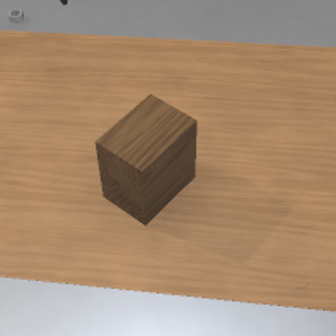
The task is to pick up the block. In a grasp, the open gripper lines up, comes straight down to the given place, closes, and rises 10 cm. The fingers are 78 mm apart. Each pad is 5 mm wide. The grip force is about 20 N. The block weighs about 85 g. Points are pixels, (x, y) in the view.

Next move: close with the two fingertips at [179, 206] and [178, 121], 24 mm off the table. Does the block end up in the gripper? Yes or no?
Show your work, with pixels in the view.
Way in: clear.
The fingers overlap it by 37 mm from their tips.
They meet a corner or a slope.
That's too steep for friction to hold.
Answer: No
